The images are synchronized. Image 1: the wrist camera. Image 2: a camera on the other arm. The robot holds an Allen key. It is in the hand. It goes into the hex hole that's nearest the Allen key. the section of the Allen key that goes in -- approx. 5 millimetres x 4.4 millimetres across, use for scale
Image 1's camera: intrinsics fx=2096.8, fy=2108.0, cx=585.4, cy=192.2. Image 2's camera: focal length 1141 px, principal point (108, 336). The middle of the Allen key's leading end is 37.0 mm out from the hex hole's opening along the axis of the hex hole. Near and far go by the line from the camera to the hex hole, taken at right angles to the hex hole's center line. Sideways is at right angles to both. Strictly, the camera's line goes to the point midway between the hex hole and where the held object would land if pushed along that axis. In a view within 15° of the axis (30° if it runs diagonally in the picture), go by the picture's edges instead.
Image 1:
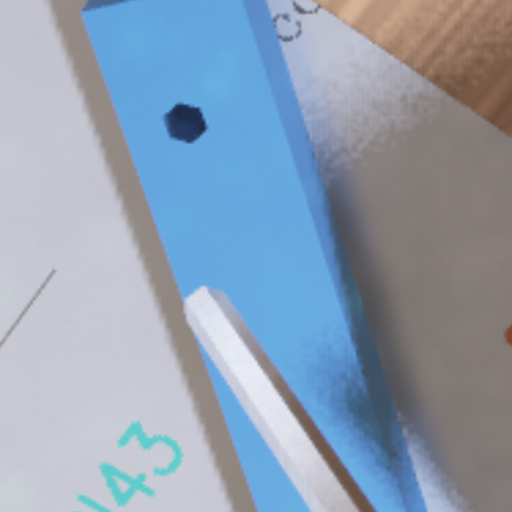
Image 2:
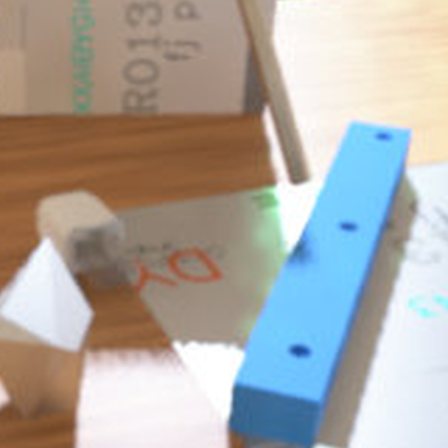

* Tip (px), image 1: (203, 304)
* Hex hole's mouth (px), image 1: (185, 123)
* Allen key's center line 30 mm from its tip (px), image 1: (301, 448)
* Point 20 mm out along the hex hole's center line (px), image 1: (158, 190)
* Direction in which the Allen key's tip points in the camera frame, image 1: [-0.46, -0.43, 0.78]
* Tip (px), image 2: (301, 184)
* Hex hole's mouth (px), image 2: (300, 351)
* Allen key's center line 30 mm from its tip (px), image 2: (262, 46)
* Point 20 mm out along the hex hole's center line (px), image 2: (310, 275)
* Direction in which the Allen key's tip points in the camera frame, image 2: [0.31, 0.91, 0.26]
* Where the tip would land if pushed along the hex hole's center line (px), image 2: (282, 328)
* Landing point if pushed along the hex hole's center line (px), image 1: (246, 167)
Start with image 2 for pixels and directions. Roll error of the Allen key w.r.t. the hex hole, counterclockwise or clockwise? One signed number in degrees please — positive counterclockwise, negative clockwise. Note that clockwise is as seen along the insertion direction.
-15
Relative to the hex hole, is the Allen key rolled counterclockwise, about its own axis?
No
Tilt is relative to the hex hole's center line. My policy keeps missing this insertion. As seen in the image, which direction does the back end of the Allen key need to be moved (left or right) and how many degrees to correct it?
Right, 23 degrees
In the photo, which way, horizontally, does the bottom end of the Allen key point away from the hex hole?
Right
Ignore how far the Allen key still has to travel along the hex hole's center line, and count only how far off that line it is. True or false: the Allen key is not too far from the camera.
False
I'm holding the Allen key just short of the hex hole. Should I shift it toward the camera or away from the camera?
I should shift it toward the camera.
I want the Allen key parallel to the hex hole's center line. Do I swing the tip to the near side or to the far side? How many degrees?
Far side, 14°
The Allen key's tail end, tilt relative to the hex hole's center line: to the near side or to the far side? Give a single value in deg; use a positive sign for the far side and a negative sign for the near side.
14
